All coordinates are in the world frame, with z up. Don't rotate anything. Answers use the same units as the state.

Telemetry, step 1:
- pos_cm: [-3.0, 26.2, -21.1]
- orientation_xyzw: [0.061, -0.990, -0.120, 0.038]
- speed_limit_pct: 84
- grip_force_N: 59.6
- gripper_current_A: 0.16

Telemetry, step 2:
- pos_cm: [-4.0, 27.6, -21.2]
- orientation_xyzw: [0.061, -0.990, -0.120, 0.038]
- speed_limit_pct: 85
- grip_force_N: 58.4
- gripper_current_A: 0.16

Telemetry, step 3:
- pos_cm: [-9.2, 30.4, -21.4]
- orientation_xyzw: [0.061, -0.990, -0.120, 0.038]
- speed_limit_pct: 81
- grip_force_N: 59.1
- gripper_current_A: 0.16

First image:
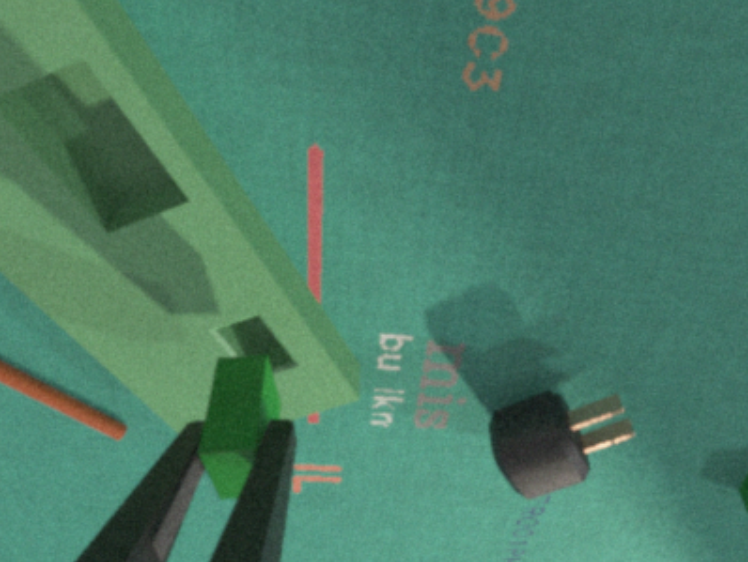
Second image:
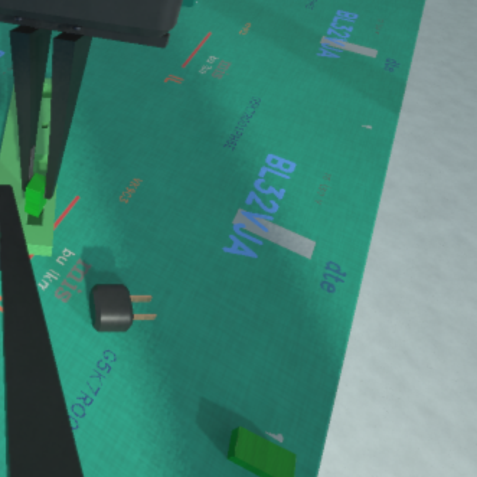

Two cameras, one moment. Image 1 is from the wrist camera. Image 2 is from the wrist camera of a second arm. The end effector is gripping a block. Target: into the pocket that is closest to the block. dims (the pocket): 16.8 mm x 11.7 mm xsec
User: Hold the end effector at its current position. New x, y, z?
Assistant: [-9.2, 30.4, -21.4]
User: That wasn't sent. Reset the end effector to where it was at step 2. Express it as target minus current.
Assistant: [5.2, -2.8, 0.2]
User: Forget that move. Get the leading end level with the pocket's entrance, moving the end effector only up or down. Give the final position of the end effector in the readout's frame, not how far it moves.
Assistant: [-9.2, 30.4, -22.5]
